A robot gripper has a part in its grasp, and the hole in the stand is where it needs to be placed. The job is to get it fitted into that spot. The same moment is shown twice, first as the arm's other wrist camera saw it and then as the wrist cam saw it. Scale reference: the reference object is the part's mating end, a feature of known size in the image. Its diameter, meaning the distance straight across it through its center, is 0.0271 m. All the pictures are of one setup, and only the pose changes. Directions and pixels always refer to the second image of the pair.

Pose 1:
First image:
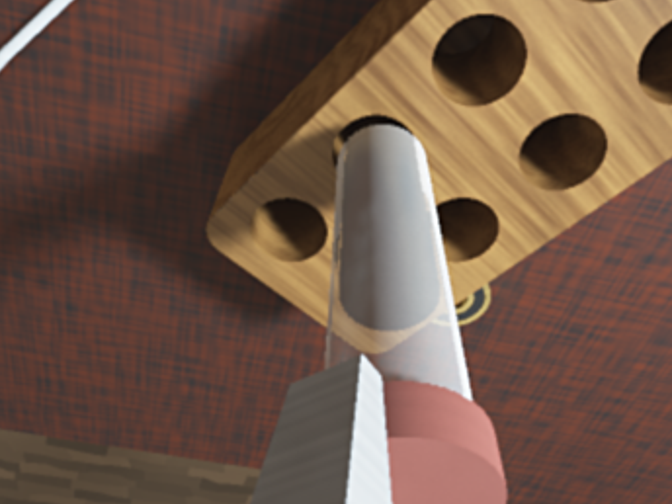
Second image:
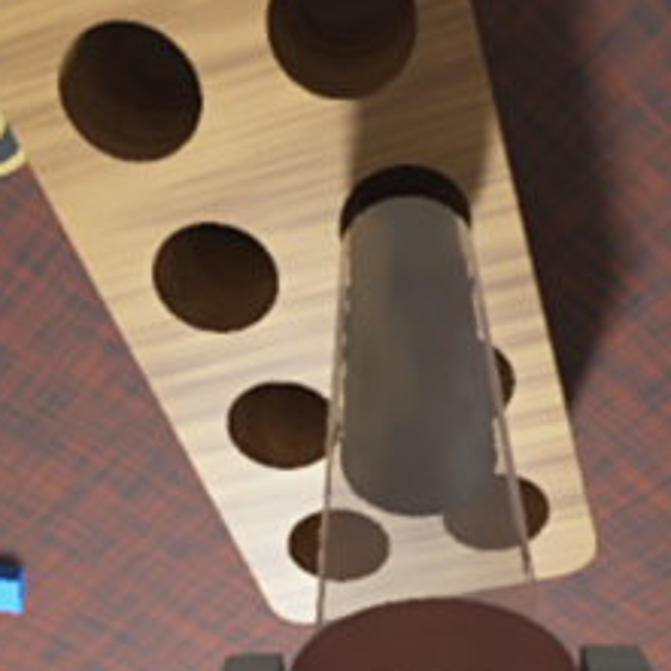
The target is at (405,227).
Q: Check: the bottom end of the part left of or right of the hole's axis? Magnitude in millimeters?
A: 0.1 mm right
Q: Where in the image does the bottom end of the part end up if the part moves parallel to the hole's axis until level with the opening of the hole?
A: (406,236)
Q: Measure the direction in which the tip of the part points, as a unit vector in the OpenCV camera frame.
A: [0.03, -0.58, 0.81]

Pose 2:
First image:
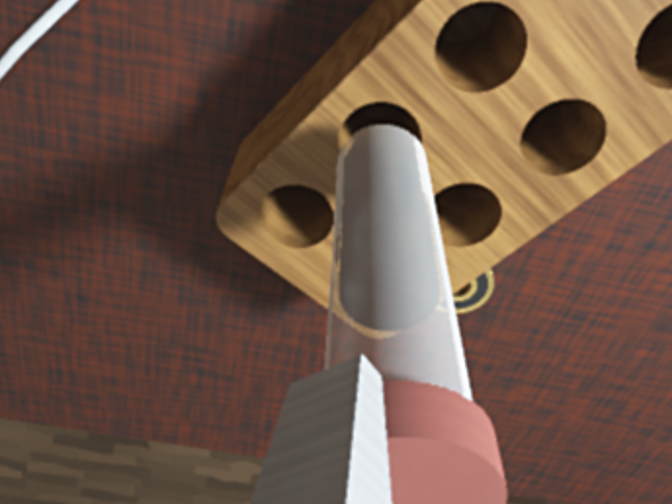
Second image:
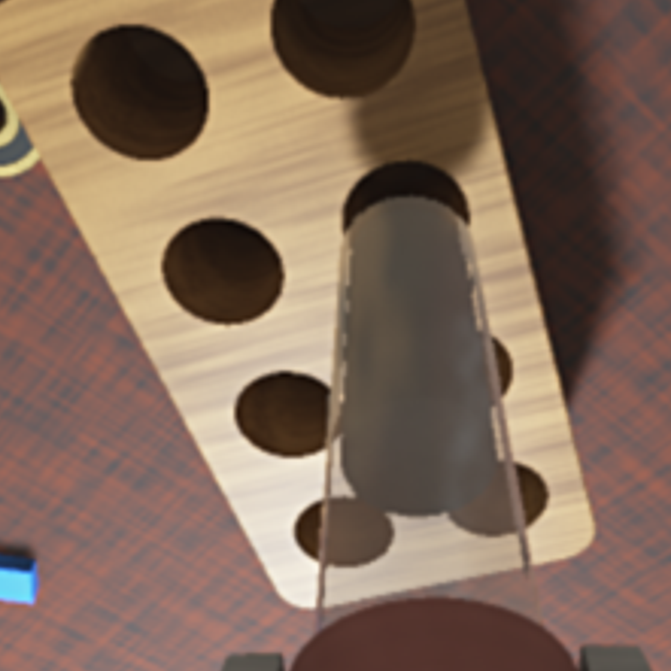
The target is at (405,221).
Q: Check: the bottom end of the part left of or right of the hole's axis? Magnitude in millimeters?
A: 0.0 mm
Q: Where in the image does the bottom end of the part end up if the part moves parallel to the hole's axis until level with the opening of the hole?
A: (405,221)
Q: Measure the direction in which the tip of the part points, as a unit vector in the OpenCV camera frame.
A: [0.03, -0.58, 0.81]

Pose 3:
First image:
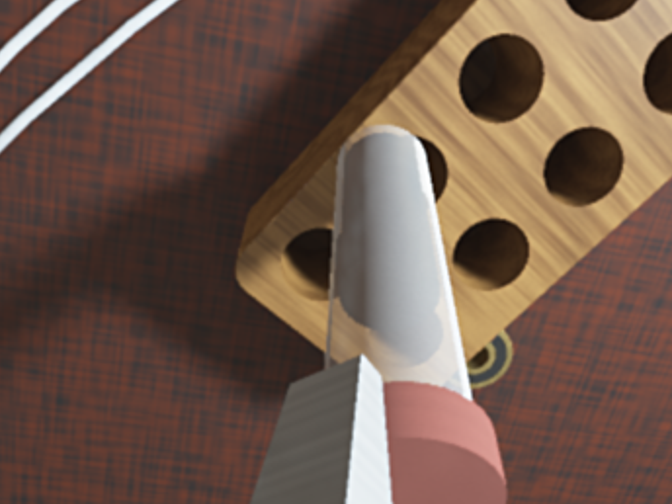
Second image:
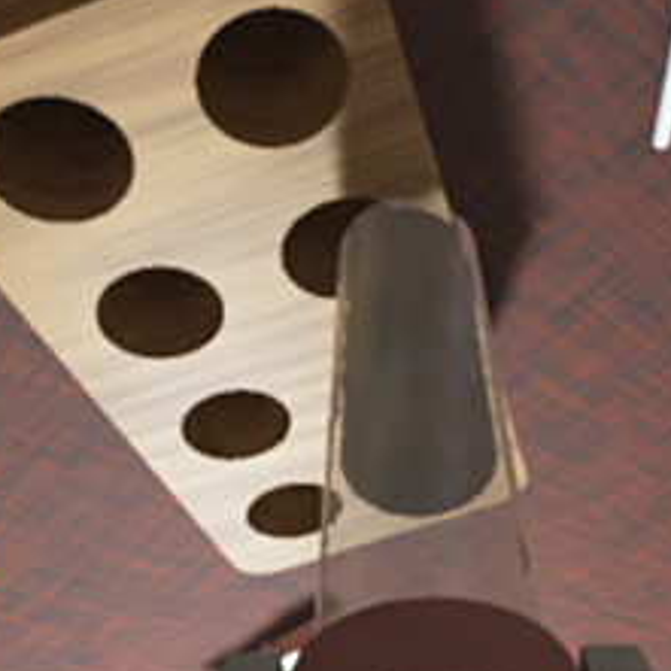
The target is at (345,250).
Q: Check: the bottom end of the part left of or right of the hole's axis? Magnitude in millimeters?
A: 11.9 mm right
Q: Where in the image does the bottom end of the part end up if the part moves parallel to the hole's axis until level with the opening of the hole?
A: (397,225)
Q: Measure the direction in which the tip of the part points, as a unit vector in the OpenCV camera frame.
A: [0.03, -0.58, 0.81]

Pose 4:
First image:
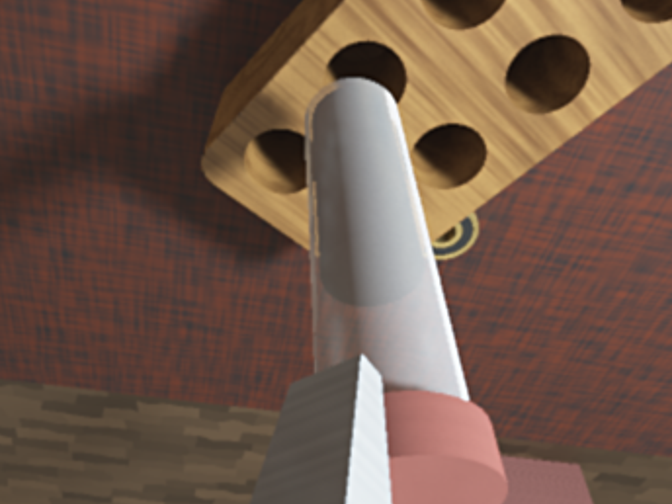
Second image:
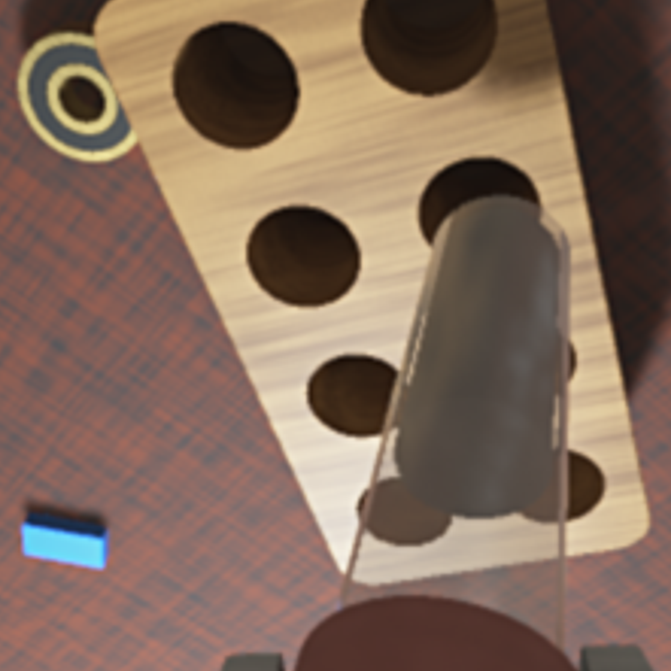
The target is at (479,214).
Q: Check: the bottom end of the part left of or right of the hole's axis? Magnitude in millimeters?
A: 4.0 mm right
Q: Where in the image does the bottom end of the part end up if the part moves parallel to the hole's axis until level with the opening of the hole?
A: (496,197)
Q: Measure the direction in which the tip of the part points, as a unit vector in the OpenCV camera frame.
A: [0.20, -0.58, 0.79]

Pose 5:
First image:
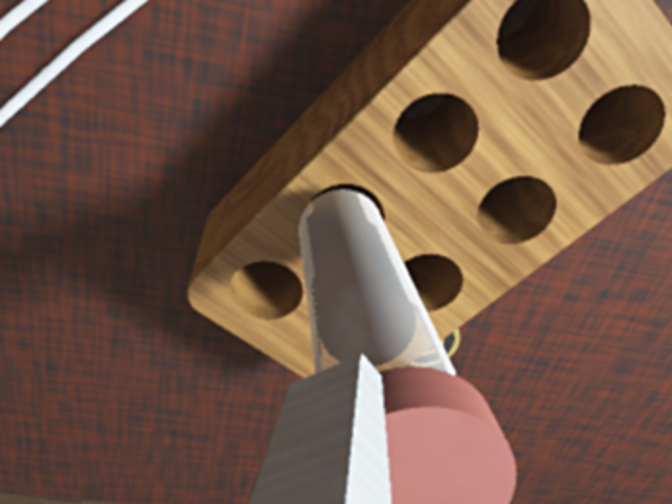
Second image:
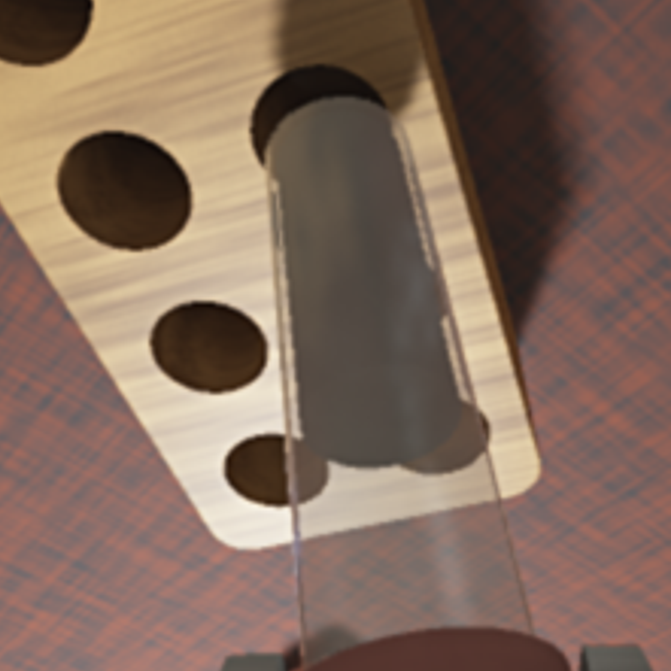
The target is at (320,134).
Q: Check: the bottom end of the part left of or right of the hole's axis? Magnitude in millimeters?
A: 3.6 mm right
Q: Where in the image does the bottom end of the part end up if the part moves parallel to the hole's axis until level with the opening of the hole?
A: (339,132)
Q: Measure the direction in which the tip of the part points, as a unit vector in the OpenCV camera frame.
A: [-0.10, -0.74, 0.66]

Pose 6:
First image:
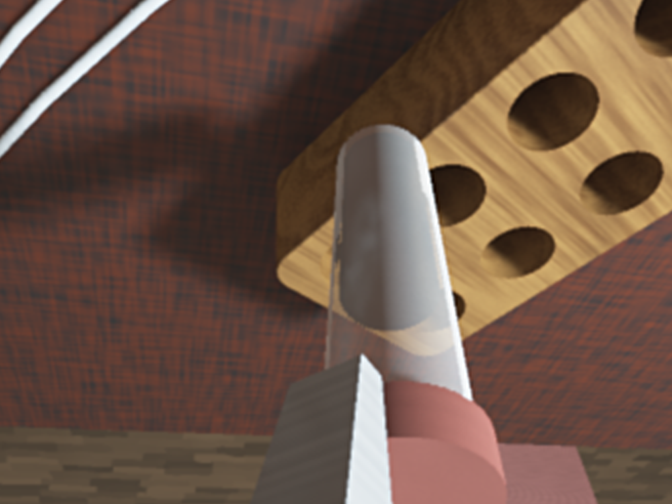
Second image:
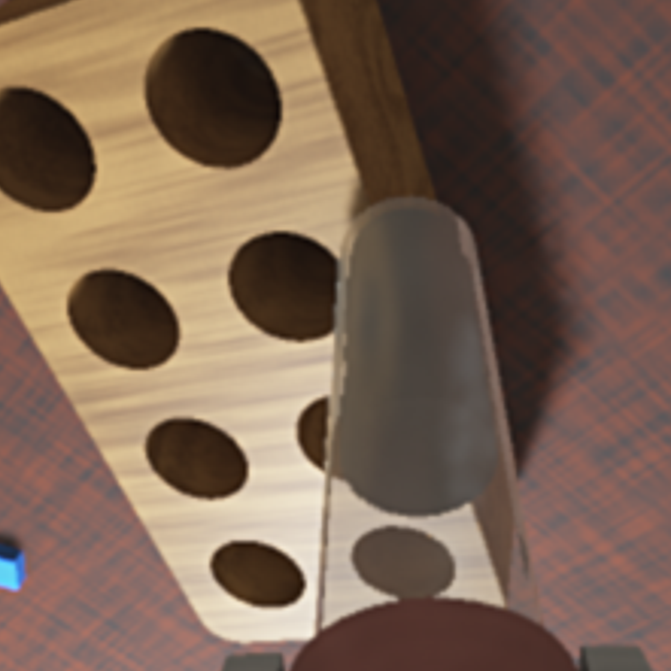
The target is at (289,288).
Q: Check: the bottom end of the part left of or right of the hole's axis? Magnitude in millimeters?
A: 20.0 mm right
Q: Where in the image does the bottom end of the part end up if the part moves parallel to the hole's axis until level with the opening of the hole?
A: (409,251)
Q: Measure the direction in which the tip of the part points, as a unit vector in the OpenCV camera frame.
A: [0.03, -0.58, 0.81]
